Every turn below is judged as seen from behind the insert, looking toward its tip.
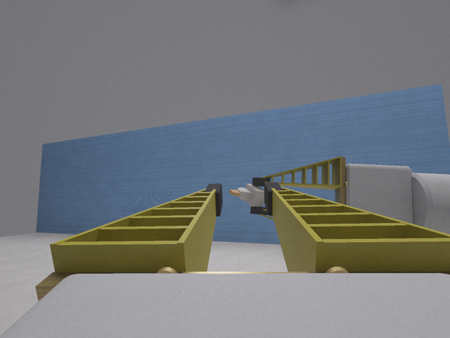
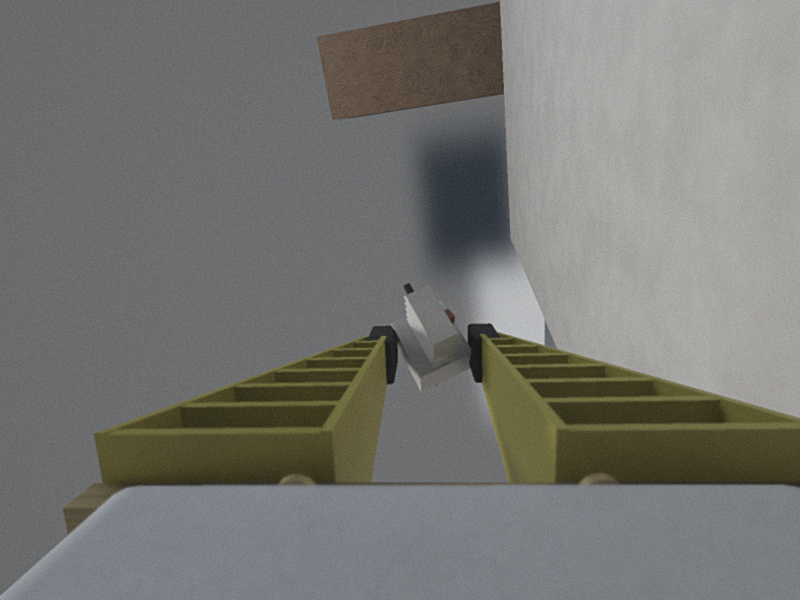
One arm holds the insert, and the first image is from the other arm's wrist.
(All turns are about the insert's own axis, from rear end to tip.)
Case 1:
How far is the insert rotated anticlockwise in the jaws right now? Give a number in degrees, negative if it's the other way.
26

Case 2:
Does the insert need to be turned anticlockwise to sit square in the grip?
No
